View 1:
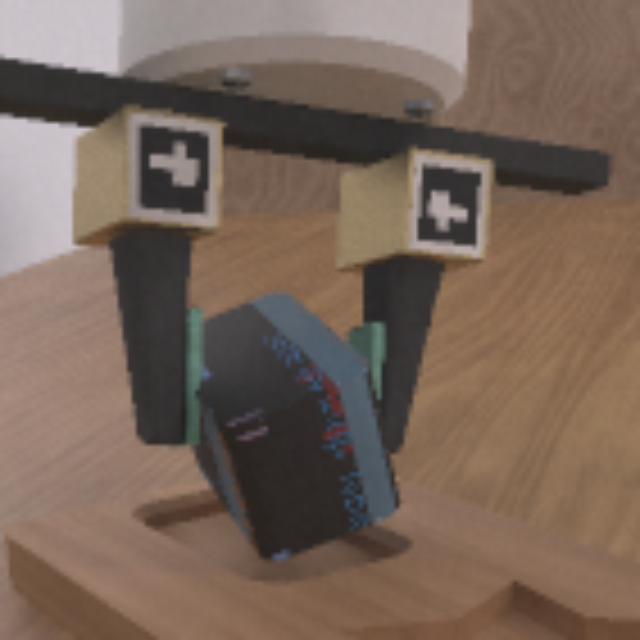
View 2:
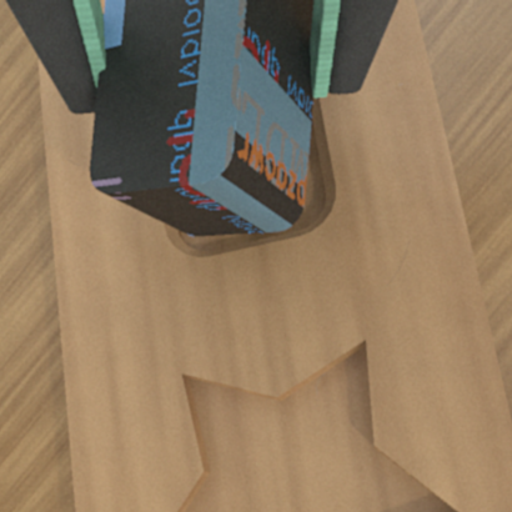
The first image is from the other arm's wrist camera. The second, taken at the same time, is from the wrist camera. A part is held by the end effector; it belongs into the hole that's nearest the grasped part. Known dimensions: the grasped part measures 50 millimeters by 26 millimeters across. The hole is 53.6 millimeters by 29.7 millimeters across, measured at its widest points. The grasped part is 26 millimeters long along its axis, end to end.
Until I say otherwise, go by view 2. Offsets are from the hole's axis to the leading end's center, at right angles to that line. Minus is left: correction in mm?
-3.3 mm
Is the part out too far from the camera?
No
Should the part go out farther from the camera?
Yes
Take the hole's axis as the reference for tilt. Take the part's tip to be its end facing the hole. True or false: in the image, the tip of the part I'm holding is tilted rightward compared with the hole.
True
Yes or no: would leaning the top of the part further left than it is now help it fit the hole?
no
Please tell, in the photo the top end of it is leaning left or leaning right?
left
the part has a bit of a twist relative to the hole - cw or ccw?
cw
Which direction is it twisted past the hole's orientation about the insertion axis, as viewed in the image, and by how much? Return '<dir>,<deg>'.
clockwise,15.4
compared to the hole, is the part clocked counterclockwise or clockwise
clockwise
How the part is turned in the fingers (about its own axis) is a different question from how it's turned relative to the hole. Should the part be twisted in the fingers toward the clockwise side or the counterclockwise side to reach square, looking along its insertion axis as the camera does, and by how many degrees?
the counterclockwise side, 9.6 degrees
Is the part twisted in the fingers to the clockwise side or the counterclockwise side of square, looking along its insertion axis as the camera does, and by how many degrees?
the clockwise side, 9.6 degrees
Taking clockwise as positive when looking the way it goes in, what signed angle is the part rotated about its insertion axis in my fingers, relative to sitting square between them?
9.6°
